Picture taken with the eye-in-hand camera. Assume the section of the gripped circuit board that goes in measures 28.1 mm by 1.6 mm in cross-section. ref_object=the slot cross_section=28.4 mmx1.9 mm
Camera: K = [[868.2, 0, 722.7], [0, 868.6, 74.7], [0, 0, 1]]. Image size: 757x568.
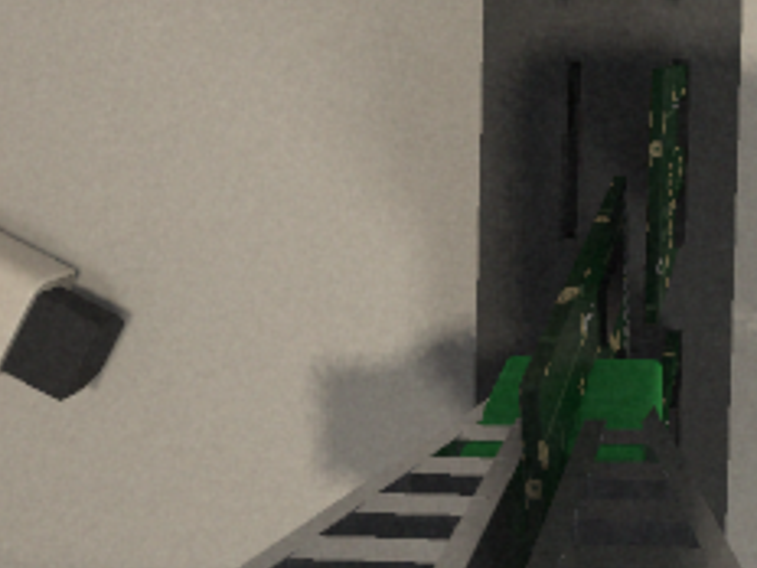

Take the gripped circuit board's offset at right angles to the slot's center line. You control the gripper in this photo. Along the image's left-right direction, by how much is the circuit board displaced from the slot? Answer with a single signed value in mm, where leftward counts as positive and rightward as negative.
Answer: -10.7 mm

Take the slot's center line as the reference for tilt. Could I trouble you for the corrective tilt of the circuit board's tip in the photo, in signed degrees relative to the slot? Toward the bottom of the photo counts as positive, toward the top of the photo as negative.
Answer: +11.2°

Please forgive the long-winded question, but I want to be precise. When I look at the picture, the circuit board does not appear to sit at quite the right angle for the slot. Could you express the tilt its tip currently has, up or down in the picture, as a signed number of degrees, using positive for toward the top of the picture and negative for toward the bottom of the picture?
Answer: +11.2°

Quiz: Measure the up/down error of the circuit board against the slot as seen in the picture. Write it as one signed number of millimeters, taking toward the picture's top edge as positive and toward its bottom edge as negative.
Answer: -14.3 mm

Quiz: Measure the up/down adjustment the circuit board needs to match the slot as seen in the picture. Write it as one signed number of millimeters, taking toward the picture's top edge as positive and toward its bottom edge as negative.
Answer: +14.3 mm
